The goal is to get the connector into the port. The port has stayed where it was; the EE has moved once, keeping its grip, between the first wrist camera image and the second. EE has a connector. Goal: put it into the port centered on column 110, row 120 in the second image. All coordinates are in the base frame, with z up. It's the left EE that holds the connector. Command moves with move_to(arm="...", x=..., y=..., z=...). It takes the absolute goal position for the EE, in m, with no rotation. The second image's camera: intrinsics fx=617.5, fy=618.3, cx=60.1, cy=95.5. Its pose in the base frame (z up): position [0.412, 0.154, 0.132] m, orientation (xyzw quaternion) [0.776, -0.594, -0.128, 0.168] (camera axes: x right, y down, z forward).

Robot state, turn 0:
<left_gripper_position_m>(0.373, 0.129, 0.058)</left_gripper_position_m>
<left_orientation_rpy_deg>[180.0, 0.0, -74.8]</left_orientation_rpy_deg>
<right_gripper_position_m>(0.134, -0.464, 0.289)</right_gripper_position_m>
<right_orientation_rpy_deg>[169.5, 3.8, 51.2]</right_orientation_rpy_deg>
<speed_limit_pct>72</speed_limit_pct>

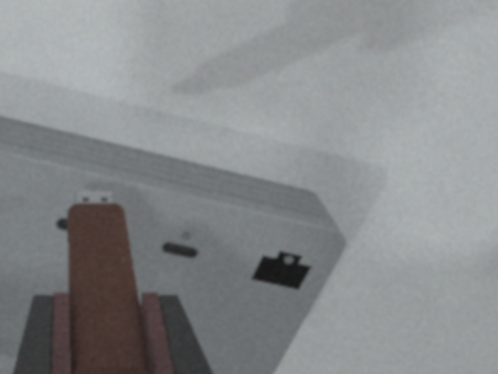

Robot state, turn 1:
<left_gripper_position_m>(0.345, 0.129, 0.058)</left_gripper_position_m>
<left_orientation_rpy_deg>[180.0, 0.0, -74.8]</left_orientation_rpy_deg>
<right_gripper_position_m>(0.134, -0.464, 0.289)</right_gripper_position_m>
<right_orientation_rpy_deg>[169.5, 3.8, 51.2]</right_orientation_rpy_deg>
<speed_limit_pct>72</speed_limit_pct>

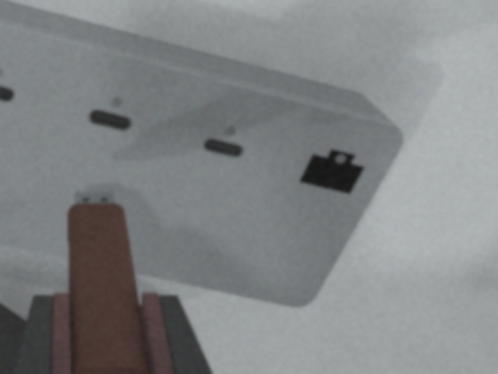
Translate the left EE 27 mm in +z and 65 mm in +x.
move_to(arm="left", x=0.410, y=0.129, z=0.085)
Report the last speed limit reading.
72%
